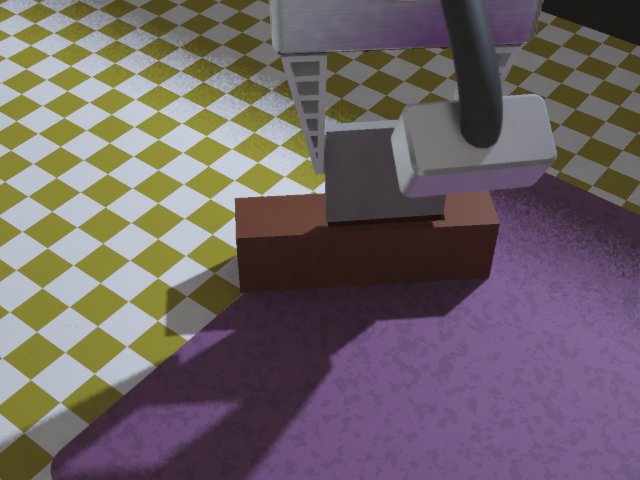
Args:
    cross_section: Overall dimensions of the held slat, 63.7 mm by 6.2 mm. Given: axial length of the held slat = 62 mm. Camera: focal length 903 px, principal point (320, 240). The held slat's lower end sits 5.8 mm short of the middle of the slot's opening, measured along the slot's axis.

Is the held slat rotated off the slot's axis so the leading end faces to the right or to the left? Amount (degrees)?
right, 1°
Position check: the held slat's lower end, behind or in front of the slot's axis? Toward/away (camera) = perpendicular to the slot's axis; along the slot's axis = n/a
in front
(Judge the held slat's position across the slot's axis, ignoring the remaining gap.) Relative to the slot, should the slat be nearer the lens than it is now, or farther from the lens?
Farther
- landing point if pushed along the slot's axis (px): (383, 222)
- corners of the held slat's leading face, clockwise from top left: (325, 214), (441, 206), (443, 214), (326, 222)
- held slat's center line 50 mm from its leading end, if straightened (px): (389, 141)
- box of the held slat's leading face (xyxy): [325, 206, 443, 222]
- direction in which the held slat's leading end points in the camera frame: [0.01, 0.70, 0.71]
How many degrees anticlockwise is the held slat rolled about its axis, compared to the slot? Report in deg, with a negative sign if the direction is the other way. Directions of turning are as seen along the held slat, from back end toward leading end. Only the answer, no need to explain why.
0
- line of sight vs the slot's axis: 47°
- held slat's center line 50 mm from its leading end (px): (388, 142)
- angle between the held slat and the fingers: 4°
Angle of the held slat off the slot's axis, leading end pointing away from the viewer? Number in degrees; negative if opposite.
1
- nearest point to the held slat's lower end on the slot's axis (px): (386, 210)
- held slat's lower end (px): (384, 214)
